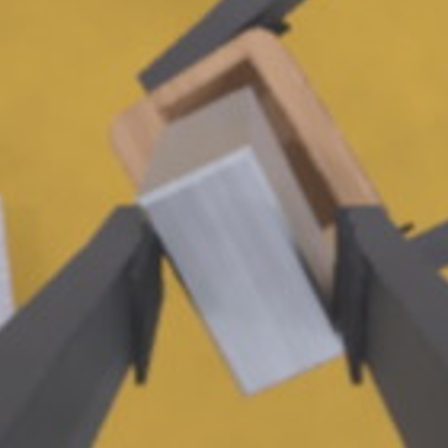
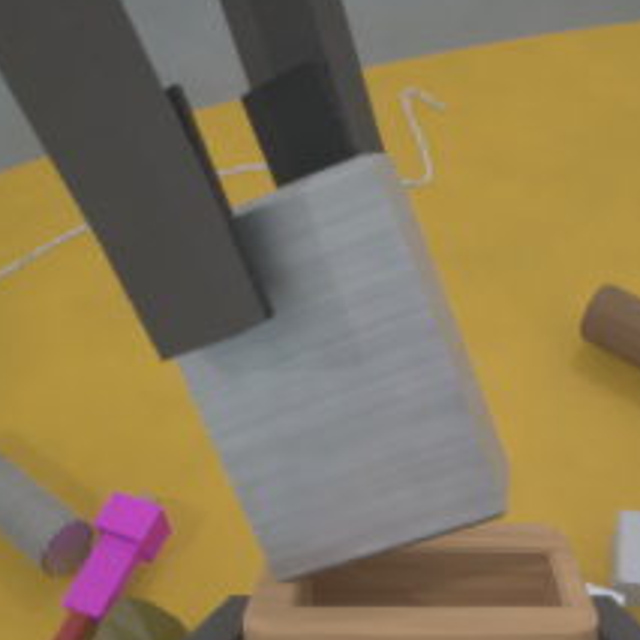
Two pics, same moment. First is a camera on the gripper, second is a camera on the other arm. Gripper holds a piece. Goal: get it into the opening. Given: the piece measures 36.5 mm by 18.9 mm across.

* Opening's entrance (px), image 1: [251, 162]
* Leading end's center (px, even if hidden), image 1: [246, 186]
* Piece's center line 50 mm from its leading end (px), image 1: [246, 272]
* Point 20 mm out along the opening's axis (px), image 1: [231, 155]
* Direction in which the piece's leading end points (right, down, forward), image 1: [-0.01, -0.21, 0.98]
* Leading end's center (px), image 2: [399, 529]
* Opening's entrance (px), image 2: [429, 575]
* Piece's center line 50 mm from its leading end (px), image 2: [273, 224]
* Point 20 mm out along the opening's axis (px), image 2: [429, 450]
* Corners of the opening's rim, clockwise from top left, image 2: [310, 548], [547, 548], [565, 604], [294, 604]
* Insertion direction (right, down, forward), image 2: [0.00, 0.93, 0.37]
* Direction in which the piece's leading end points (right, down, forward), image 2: [0.35, 0.87, 0.35]
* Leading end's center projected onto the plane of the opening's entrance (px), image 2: [399, 569]
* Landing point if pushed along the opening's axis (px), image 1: [253, 187]
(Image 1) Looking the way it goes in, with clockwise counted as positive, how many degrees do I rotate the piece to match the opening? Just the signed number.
-7
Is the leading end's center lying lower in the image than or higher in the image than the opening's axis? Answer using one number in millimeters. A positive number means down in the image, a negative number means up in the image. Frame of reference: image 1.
5
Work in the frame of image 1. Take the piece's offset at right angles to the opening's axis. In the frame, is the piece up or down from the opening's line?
It's down from the line in the frame.
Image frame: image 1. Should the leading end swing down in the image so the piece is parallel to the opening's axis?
Yes
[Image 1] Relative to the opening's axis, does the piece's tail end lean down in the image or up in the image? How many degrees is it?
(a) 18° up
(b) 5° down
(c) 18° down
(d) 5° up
c
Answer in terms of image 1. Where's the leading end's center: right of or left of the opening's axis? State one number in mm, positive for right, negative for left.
0
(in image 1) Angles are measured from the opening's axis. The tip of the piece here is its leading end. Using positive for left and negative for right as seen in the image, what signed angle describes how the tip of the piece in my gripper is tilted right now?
11°
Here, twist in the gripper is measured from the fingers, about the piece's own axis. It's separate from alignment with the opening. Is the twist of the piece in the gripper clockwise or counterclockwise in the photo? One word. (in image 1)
counterclockwise
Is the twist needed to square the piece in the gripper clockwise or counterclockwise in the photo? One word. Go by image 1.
clockwise
